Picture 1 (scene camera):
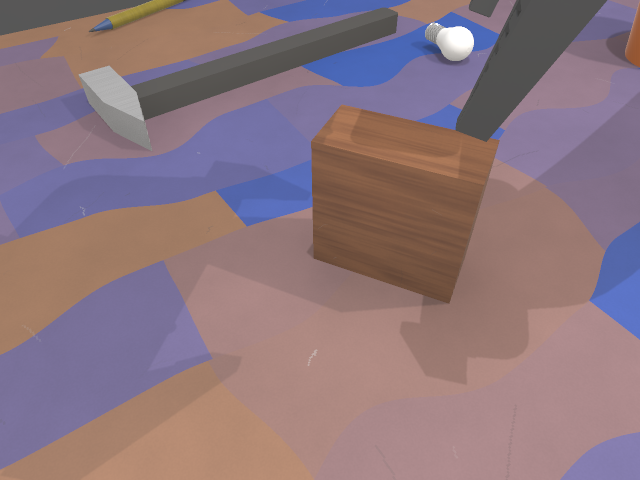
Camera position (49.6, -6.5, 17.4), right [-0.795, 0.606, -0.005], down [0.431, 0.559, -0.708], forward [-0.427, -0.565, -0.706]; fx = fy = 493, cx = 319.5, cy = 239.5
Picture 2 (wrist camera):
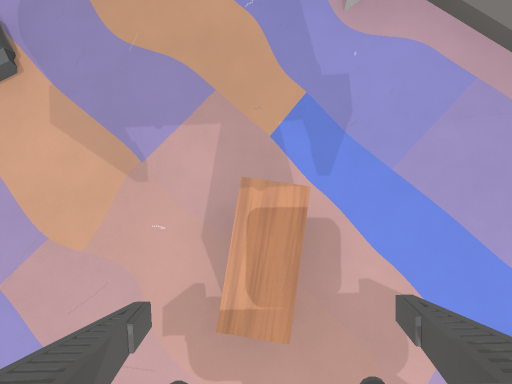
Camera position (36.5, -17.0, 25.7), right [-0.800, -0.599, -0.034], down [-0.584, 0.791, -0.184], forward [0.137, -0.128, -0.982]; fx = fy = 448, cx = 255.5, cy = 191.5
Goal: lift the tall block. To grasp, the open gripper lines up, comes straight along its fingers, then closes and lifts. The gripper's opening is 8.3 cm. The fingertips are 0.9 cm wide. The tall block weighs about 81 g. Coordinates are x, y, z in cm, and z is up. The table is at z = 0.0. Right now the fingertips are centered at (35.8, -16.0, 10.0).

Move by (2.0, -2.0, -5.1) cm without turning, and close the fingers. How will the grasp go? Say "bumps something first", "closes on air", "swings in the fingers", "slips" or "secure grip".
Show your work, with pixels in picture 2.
Open fingertips: (174, 242) and (353, 237)
Their height above the table: 4.9 cm
Way in: clear.
The fingers overlap it by 1.9 cm from their tips.
Width at the pads: 3.2 cm
Once gripped, the pads press on it about 10° from head-on.
Weight: about 81 g
Center of mass: (265, 260)
The pads can hold that.
Answer: secure grip

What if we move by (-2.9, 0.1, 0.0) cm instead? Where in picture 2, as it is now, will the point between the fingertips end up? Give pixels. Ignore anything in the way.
(340, 365)

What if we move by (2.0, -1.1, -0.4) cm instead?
(245, 248)

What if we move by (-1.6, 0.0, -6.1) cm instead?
(299, 322)
